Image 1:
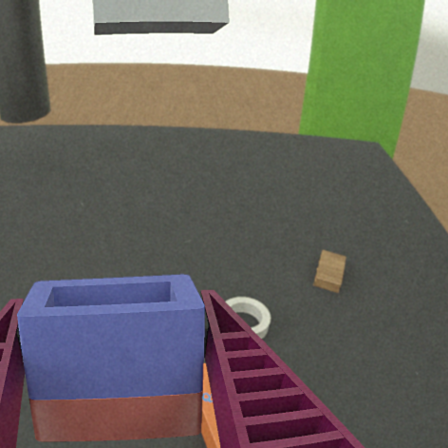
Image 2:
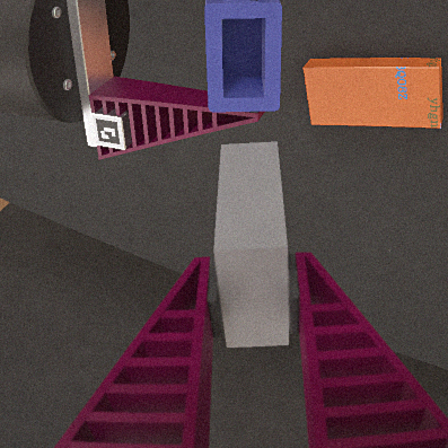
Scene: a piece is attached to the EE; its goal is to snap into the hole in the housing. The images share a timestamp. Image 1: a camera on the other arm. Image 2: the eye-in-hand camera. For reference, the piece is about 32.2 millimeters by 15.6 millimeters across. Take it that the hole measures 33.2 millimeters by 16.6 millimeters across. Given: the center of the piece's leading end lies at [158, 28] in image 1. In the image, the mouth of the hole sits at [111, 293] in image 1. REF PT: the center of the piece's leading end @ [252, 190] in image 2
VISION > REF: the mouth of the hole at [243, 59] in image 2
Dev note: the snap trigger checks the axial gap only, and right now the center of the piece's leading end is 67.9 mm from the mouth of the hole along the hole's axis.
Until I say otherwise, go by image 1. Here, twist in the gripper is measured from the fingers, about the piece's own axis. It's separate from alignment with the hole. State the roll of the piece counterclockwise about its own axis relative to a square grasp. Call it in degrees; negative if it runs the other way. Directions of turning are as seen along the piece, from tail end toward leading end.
0
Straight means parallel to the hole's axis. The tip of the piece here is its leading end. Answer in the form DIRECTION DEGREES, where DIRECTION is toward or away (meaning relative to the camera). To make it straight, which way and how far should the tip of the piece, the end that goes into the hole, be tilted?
toward 2
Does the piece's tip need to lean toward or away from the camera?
It needs to lean toward the camera.
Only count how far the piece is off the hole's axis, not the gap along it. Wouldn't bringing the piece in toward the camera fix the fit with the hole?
Yes
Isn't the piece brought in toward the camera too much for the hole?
No
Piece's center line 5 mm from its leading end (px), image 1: [157, 9]
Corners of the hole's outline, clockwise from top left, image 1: [52, 286], [170, 281], [177, 301], [44, 307]
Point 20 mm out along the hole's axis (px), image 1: [106, 218]
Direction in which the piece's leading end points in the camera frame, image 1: [0.05, 0.96, 0.27]
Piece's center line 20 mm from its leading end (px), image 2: [253, 233]
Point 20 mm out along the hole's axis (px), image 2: [245, 79]
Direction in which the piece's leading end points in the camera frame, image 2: [0.00, -0.58, 0.81]
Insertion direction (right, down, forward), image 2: [-0.04, -0.58, 0.81]
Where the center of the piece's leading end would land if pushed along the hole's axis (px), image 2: [244, 94]
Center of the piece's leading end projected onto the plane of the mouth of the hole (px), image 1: [168, 290]
